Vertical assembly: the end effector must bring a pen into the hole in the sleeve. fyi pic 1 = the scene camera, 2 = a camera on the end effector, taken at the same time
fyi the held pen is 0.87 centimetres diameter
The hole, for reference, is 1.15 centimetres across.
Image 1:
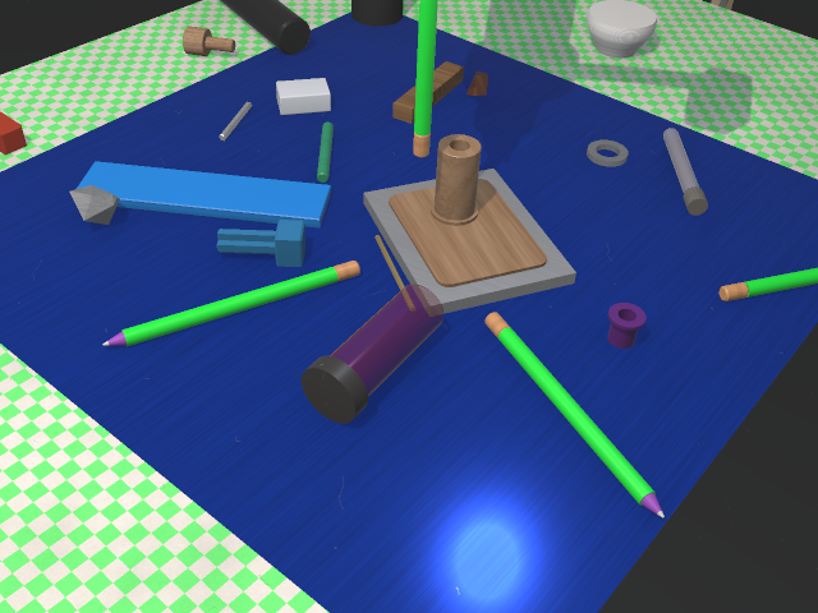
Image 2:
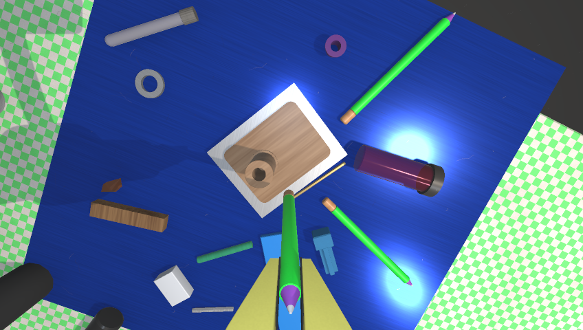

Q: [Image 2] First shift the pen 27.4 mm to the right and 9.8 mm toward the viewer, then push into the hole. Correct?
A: No. That move goes the wrong way. Move the pen 27.4 mm to the left and 9.8 mm toward the viewer. Then guide it straight in.
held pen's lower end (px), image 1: [421, 154]
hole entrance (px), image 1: [459, 145]
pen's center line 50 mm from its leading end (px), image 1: [425, 68]
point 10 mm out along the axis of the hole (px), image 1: [461, 129]
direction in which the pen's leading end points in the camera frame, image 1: [-0.03, 0.74, 0.67]
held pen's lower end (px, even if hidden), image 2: [288, 194]
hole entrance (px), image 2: [258, 174]
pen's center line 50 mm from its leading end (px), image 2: [289, 216]
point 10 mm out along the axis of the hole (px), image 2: [257, 177]
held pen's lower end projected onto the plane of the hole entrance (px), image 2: [288, 192]
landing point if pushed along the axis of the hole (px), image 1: [420, 163]
